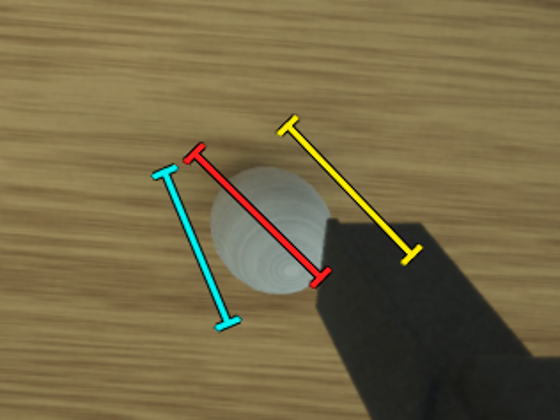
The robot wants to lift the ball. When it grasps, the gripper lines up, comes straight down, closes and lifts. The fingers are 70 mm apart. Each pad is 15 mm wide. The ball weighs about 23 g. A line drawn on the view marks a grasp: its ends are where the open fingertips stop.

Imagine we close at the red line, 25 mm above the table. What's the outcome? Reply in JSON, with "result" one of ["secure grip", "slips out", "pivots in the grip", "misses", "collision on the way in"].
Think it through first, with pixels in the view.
Open fingertips: (194, 153) and (320, 277)
Way in: clear.
The fingers overlap it by 17 mm from their tips.
Width at the pads: 40 mm
Once gripped, the pads press on it about 10° from head-on.
Weight: about 23 g
Center of mass: (270, 228), 1 mm horizontally from the middle of where it's gripped
The pads can hold that.
Answer: {"result": "secure grip"}
